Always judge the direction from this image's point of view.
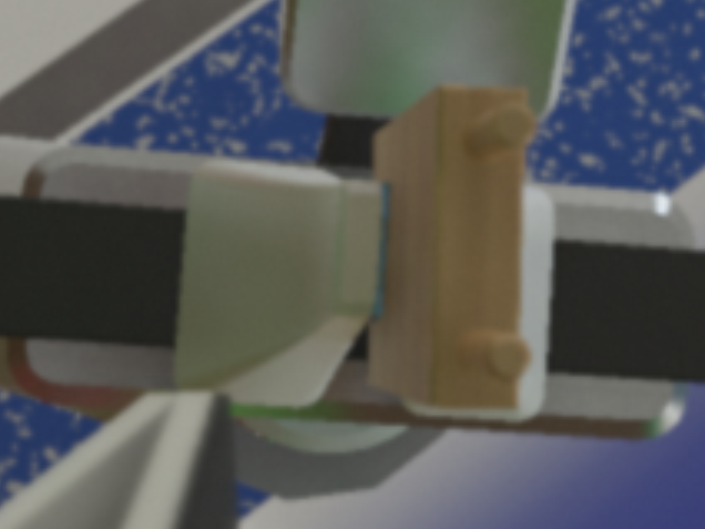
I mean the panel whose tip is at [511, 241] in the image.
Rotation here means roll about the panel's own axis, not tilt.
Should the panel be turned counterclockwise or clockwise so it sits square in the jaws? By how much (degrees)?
3° clockwise
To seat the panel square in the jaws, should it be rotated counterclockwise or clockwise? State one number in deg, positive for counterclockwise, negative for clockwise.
-3
